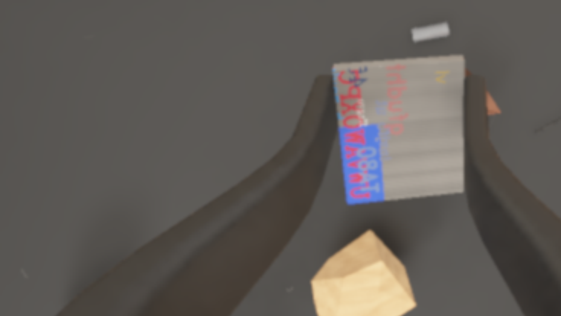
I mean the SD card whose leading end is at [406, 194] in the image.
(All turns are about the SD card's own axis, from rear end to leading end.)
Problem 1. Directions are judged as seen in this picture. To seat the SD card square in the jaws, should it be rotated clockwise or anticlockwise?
Clockwise
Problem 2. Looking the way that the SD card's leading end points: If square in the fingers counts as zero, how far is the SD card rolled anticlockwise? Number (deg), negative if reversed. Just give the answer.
8.0
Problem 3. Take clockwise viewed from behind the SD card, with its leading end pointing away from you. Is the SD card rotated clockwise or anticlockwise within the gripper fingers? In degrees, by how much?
8.0 degrees anticlockwise
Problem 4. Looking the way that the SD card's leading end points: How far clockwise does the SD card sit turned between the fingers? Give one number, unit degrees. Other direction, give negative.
-8.0
